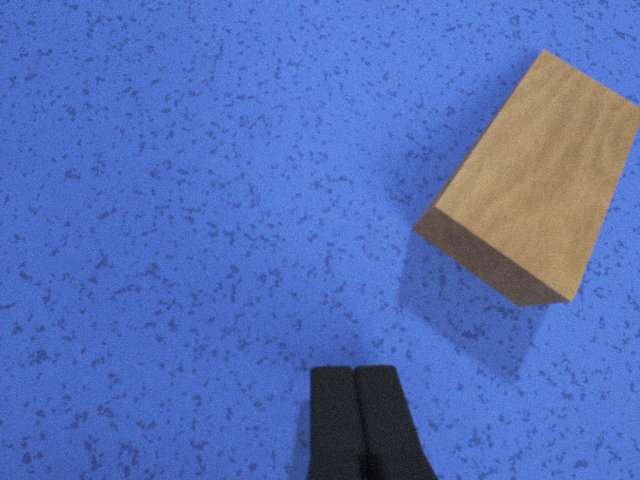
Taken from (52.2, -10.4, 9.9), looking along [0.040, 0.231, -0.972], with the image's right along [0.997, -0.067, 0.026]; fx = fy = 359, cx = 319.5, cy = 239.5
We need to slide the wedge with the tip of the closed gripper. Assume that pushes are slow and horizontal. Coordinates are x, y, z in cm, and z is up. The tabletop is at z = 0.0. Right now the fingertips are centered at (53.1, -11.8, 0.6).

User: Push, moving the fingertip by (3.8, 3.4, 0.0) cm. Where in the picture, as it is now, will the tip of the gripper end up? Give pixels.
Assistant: (481, 236)

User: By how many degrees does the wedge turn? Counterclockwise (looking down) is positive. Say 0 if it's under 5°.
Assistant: 0
